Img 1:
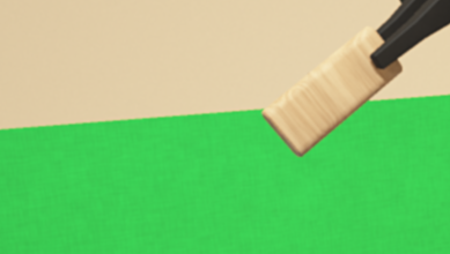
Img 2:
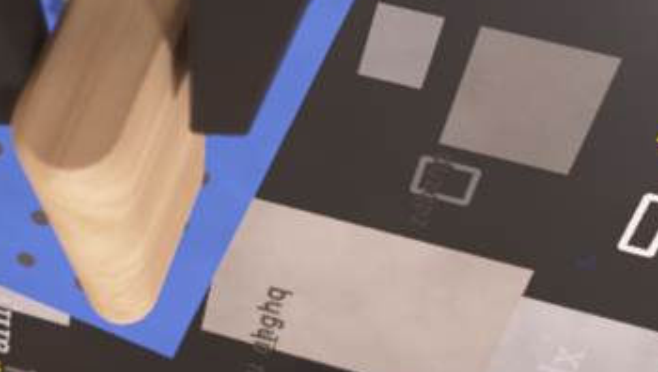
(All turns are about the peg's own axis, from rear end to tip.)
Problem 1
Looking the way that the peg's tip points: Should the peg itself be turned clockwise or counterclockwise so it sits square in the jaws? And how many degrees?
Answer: 18 degrees counterclockwise
